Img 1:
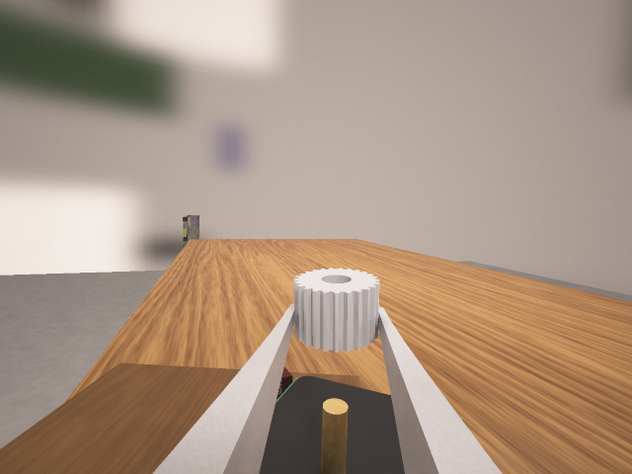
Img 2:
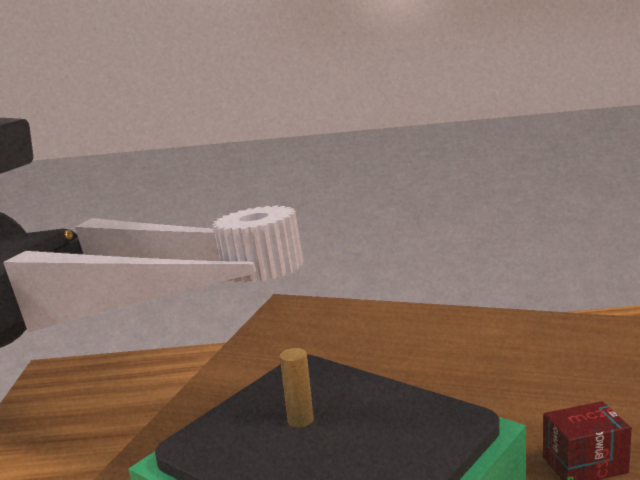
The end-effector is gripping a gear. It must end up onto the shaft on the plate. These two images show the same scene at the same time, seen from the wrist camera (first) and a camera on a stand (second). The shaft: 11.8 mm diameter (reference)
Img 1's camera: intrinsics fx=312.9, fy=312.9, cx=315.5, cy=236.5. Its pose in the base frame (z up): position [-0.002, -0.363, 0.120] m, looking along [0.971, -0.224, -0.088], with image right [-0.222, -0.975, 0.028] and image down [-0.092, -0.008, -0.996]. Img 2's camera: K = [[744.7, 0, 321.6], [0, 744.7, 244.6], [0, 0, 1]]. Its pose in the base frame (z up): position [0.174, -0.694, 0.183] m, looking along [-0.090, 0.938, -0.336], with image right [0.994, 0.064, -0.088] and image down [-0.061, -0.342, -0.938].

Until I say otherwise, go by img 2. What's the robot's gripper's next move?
Tilt the gear's upper end 3.0° right and 3.4° to the near side, pivoting on its lower end. Shift the gear 0.0086 m right and 0.0053 m to the near side. Then guide it straight on.
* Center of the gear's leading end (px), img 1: [336, 331]
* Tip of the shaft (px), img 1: [335, 406]
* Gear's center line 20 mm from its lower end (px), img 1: [336, 285]
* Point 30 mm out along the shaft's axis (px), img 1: [337, 343]
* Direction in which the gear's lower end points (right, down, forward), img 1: [0.01, 0.99, 0.16]
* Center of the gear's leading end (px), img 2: [262, 268]
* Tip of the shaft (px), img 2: [293, 354]
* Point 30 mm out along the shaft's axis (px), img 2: [286, 291]
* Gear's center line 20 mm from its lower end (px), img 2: [254, 223]
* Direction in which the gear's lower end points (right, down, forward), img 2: [0.15, 0.95, 0.28]
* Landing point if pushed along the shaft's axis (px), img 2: [273, 351]
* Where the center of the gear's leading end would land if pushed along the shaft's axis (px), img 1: [333, 420]

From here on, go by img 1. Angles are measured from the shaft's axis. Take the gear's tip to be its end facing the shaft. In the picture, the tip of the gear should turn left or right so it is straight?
left

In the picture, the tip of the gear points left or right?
right
